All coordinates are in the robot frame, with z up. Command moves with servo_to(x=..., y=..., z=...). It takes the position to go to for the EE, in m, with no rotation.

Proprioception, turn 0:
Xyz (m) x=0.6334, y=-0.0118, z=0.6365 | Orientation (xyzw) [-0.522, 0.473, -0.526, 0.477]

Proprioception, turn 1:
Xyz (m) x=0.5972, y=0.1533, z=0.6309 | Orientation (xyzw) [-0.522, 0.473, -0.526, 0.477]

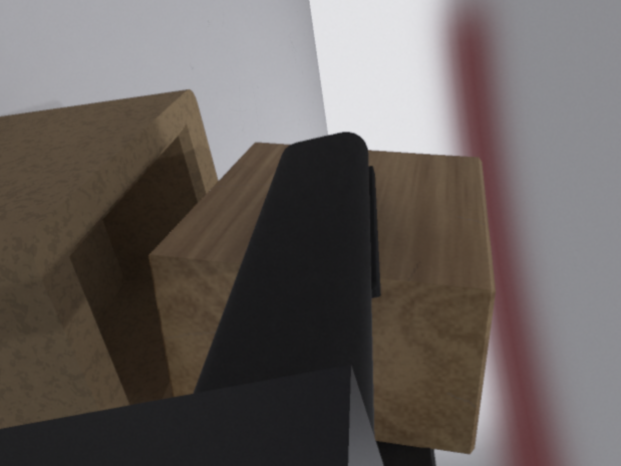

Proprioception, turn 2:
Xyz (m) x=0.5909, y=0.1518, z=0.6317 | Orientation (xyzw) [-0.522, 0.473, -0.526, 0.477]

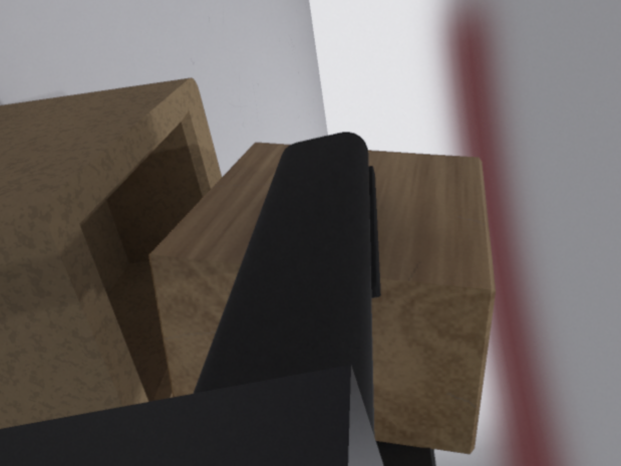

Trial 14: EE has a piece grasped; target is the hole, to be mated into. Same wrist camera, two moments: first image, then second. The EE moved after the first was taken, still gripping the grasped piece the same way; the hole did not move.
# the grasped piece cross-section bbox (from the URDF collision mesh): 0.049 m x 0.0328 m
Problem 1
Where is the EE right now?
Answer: x=0.5909, y=0.1518, z=0.6317

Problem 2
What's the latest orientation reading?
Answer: [-0.522, 0.473, -0.526, 0.477]

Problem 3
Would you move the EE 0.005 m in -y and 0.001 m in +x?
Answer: servo_to(x=0.5919, y=0.1468, z=0.6317)
